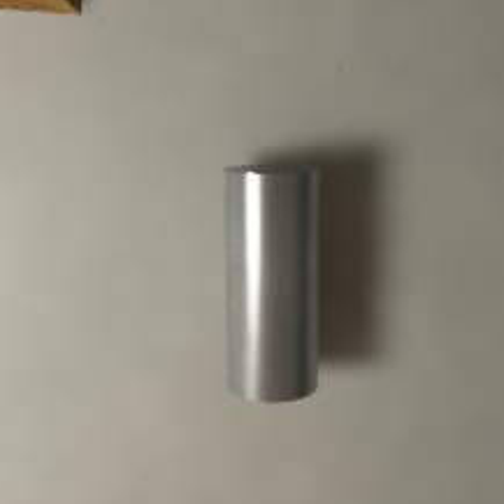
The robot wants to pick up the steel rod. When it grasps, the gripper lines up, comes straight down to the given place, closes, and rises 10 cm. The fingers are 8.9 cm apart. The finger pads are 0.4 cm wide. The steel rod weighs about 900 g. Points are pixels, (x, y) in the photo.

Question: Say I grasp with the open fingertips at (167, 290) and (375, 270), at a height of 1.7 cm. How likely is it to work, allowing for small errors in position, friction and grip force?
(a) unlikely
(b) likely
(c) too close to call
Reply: b
